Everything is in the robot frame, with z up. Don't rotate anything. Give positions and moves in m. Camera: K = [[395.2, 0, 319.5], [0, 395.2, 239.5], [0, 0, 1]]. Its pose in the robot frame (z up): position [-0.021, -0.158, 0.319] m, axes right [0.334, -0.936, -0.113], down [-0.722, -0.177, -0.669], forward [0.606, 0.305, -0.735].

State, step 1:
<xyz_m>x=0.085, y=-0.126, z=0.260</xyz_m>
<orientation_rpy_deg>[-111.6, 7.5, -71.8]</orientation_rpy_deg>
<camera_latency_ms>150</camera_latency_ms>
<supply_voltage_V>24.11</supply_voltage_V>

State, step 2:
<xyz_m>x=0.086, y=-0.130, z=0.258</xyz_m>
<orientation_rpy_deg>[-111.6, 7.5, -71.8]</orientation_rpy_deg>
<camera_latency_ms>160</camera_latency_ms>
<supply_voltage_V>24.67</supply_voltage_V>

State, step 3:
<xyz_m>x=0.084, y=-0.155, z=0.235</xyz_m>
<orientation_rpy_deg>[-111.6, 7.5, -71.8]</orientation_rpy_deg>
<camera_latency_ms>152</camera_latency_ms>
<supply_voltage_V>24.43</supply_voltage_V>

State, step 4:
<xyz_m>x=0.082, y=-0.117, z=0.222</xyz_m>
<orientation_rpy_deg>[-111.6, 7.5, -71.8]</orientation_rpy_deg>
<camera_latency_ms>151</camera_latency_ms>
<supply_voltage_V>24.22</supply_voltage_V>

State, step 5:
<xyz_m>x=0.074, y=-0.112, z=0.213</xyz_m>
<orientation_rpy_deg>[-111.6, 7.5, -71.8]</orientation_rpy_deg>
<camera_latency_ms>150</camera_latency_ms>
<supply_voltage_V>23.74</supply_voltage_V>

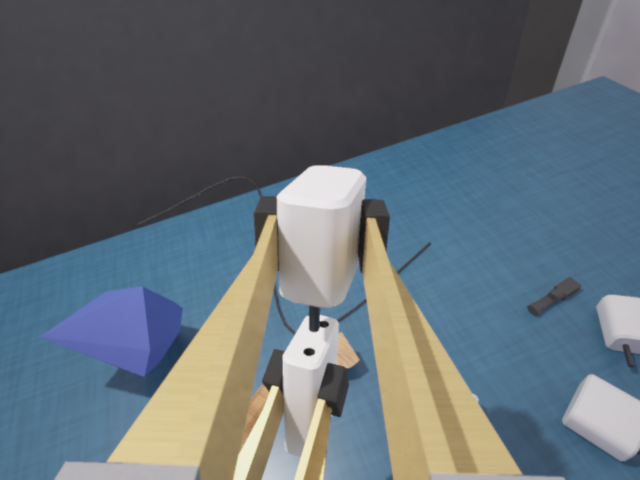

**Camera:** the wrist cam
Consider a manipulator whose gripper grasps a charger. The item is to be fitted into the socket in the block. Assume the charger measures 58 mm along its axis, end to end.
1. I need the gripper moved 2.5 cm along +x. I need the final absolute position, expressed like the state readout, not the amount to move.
x=0.099, y=-0.112, z=0.213
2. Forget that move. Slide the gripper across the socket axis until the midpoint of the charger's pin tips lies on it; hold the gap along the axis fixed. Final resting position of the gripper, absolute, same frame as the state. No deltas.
x=0.075, y=-0.110, z=0.213
